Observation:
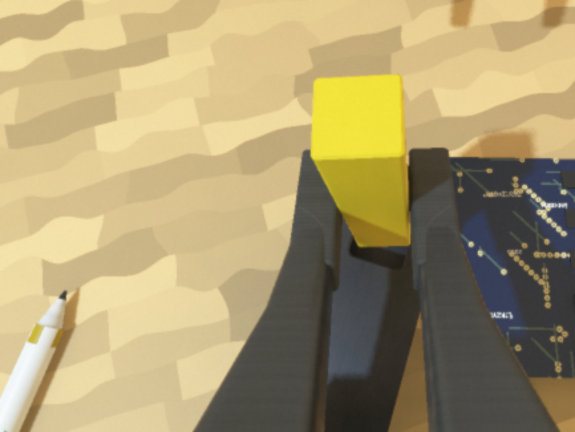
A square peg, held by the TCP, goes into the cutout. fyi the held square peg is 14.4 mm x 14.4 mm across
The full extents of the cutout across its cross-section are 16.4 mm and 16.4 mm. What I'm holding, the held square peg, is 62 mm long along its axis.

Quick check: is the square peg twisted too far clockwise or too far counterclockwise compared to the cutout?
counterclockwise
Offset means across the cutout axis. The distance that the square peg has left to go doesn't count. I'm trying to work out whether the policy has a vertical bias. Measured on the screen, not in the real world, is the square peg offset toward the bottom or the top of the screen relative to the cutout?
Top
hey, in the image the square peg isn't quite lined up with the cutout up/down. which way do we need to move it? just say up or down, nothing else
down
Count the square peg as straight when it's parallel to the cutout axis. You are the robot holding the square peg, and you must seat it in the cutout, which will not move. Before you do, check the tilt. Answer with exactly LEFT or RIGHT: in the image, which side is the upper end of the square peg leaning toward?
LEFT
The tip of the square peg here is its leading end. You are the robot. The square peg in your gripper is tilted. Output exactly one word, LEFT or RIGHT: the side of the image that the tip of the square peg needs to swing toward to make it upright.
LEFT
